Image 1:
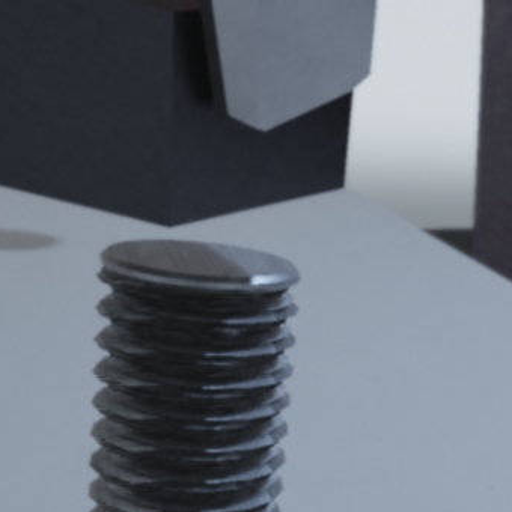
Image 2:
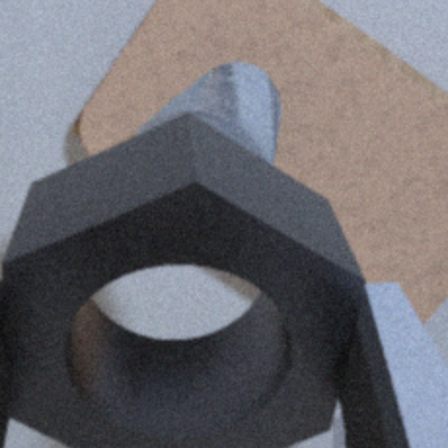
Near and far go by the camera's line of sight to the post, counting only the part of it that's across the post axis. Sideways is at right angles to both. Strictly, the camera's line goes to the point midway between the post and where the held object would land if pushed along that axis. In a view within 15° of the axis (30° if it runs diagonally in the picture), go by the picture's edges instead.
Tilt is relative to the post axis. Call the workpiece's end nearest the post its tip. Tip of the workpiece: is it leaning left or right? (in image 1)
Right.

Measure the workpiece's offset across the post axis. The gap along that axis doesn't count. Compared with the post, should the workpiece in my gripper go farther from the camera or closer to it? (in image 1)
It should go farther from the camera.

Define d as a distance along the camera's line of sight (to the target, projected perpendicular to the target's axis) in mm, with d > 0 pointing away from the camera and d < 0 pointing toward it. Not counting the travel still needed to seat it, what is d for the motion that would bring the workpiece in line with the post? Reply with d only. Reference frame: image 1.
3.9

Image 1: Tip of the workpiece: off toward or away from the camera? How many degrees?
Away, 15°

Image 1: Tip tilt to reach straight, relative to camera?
15° toward the camera.

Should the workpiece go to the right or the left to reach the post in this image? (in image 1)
The right

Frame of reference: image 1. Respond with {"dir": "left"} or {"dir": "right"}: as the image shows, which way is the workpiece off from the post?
{"dir": "left"}

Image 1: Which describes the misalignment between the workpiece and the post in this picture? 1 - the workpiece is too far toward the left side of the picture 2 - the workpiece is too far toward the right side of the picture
1
